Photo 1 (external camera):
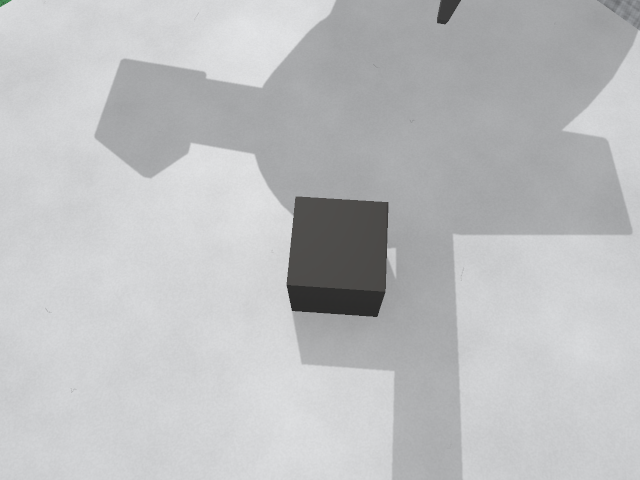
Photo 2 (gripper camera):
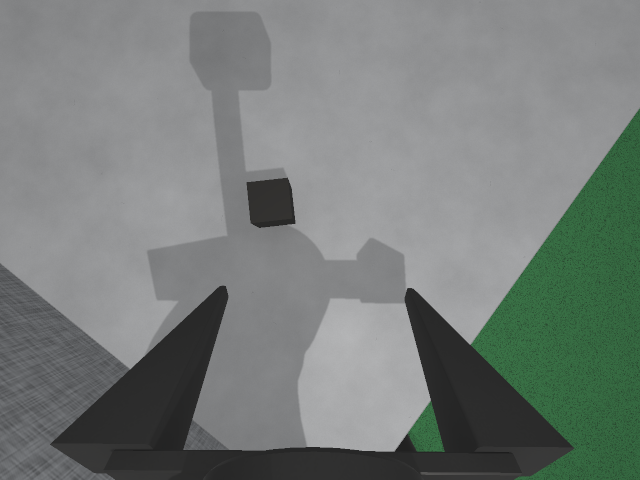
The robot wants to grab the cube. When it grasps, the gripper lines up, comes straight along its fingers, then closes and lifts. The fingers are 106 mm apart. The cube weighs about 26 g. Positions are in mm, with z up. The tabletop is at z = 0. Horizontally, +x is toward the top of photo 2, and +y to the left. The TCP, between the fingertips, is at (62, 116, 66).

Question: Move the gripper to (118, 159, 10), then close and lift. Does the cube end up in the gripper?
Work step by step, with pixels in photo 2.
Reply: Open fingertips: (197, 212) and (329, 214)
Their height above the table: 10 mm
Way in: clear.
The fingers overlap it by 22 mm from their tips.
Width at the pads: 30 mm
Once gripped, the pads press on it head-on.
Weight: about 26 g
Center of mass: (272, 204)
The pads can hold that.
Answer: Yes.

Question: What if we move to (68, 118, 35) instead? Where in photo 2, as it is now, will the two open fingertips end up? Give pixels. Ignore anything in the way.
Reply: (238, 277) and (388, 279)

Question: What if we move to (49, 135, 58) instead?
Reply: (199, 311) and (371, 313)

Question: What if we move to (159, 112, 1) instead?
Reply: (259, 166) and (384, 169)

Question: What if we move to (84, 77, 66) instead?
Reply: (293, 253) and (469, 256)
